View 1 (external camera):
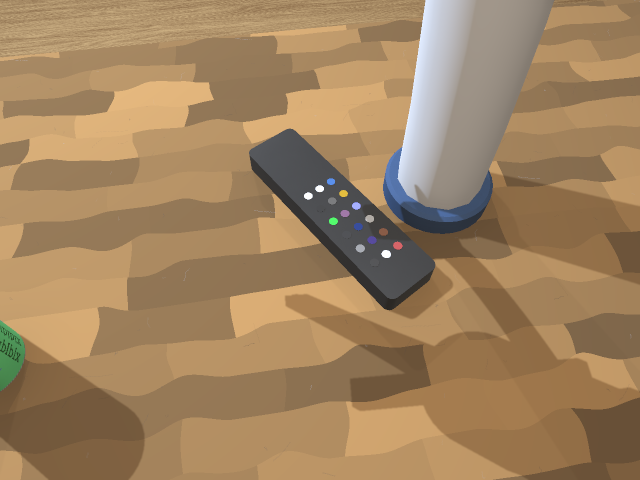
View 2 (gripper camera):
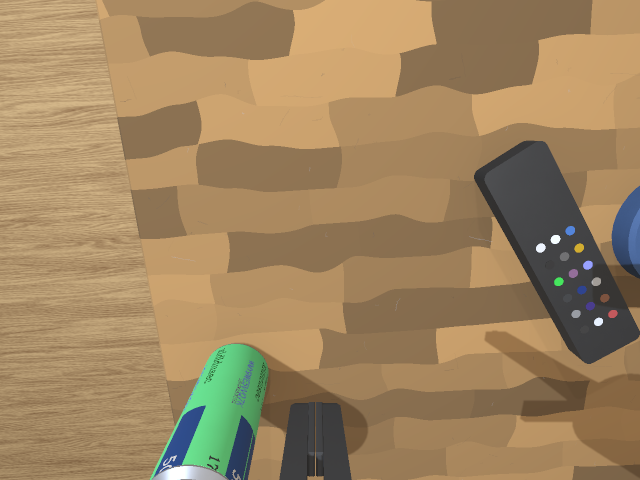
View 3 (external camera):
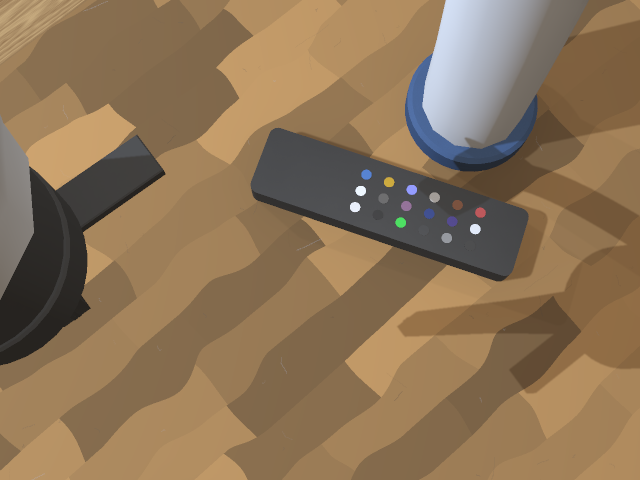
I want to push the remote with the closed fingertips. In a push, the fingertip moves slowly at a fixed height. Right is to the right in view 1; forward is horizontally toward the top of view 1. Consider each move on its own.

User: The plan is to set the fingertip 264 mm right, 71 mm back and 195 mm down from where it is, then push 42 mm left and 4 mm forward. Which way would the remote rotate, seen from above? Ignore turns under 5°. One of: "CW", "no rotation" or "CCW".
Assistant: CW

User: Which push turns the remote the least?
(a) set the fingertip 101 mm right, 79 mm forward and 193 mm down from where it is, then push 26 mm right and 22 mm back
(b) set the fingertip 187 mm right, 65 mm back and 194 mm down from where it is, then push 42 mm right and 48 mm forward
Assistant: (a)

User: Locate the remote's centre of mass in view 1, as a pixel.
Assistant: (334, 211)

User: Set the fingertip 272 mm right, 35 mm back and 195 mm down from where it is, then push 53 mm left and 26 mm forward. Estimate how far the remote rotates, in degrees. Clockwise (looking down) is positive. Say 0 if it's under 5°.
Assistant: 11

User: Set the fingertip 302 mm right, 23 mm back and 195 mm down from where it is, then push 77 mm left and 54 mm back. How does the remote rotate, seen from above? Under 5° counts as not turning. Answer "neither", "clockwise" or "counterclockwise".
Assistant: clockwise

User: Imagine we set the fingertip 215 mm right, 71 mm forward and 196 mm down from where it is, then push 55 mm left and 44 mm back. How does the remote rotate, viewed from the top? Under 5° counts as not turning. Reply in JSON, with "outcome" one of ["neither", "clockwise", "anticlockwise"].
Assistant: {"outcome": "anticlockwise"}

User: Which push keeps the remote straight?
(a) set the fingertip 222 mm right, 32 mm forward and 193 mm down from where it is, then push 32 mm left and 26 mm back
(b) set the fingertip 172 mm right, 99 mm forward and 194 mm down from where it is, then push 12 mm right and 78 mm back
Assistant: (a)

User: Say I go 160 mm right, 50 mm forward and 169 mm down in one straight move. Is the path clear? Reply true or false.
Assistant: true

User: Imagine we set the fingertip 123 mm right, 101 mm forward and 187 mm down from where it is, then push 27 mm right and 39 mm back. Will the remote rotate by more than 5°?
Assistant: No

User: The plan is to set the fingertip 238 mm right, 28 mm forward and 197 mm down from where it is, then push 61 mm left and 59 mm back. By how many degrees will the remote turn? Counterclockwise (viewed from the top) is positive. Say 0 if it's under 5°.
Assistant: -37

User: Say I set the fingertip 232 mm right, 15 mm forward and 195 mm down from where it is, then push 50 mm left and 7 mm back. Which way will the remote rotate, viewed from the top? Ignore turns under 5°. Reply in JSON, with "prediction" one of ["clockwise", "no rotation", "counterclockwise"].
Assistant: {"prediction": "no rotation"}

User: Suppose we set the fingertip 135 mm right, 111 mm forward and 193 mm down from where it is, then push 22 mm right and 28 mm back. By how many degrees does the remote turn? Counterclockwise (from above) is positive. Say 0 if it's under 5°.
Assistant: 0
